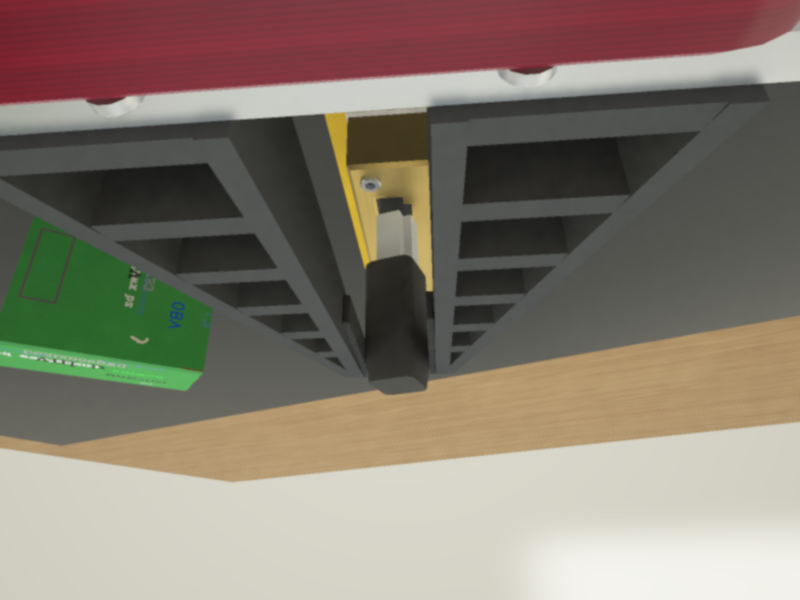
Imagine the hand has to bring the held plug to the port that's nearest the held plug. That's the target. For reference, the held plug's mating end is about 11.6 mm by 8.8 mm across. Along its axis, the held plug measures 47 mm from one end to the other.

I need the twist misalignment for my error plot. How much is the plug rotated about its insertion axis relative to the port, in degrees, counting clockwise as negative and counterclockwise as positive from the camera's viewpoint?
17°

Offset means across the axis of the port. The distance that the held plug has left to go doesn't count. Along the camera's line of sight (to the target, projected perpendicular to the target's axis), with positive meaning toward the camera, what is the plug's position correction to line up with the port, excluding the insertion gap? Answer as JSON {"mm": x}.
{"mm": 1.6}

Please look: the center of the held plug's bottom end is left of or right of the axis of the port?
right

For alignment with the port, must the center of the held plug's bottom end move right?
no

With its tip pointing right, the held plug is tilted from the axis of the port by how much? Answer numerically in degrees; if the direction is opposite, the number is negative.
0

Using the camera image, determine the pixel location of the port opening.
[391, 211]

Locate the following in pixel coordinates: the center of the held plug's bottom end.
[395, 223]

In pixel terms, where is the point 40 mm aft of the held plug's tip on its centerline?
[397, 358]

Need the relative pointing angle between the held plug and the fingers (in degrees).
90°

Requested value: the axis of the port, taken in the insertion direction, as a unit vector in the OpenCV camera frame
[-0.02, -0.90, 0.44]

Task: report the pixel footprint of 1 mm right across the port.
3.6

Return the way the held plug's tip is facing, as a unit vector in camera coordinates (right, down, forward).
[-0.02, -0.90, 0.44]

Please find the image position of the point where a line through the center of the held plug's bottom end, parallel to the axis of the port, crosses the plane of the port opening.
[395, 214]

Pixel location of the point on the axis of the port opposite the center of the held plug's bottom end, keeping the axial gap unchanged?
[391, 220]

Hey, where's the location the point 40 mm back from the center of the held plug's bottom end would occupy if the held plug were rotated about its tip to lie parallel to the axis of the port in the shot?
[397, 358]
